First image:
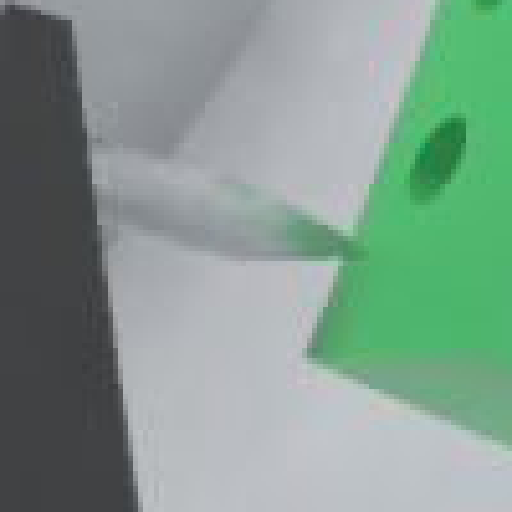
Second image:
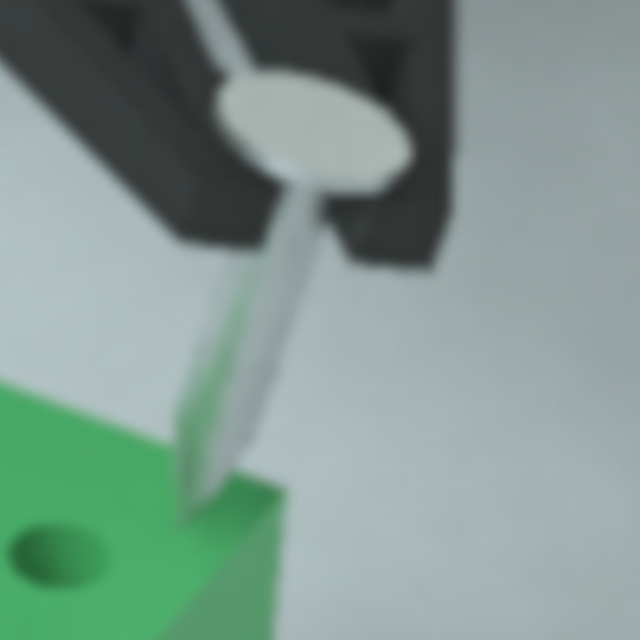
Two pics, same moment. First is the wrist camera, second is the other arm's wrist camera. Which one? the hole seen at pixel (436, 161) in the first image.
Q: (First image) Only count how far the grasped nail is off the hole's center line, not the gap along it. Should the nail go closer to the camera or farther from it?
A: Closer

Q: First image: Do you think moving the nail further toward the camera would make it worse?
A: No

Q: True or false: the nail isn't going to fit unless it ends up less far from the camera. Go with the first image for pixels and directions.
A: True

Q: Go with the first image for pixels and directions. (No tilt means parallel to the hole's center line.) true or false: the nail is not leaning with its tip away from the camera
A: true

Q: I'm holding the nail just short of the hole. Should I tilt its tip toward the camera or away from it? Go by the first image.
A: Away from the camera.

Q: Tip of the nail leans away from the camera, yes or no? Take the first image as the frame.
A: No

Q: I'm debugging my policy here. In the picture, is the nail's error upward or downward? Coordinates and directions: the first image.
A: Downward

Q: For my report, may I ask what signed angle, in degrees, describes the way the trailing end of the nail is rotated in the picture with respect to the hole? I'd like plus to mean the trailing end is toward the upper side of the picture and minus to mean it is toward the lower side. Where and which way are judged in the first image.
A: -12°
